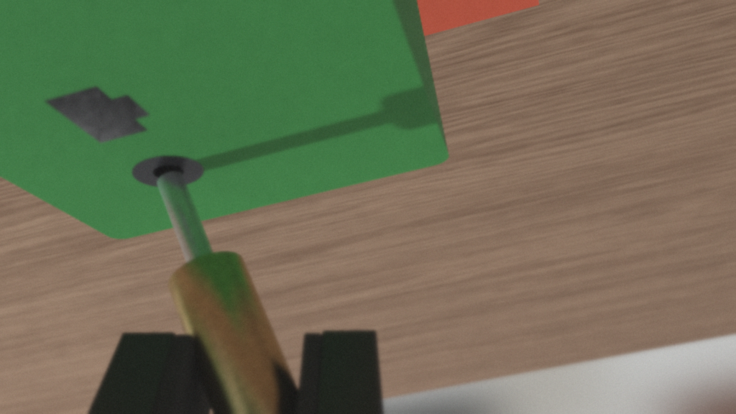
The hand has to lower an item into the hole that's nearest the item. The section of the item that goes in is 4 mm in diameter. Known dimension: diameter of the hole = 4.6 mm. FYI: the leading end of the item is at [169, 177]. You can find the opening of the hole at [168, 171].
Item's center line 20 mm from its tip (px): [211, 286]
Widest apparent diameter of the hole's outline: 31 px
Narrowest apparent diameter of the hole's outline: 14 px
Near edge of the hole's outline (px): [168, 164]
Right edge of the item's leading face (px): [178, 174]
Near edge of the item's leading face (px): [168, 171]
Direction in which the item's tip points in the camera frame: [-0.42, -0.78, 0.47]
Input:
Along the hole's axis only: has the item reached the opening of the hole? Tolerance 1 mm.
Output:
Yes
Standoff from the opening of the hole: 0.6 mm
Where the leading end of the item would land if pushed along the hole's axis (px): [168, 173]
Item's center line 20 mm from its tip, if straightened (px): [174, 304]
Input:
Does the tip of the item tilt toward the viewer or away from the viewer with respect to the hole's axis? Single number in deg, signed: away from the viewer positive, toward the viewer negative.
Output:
11
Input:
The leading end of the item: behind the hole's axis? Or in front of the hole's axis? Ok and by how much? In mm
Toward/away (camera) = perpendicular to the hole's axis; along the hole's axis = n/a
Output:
Behind, 0.6 mm
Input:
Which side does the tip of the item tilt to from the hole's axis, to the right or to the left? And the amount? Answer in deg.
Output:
Left, 15 degrees
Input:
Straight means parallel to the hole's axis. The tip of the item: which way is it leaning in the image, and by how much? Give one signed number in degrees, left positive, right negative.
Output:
15°
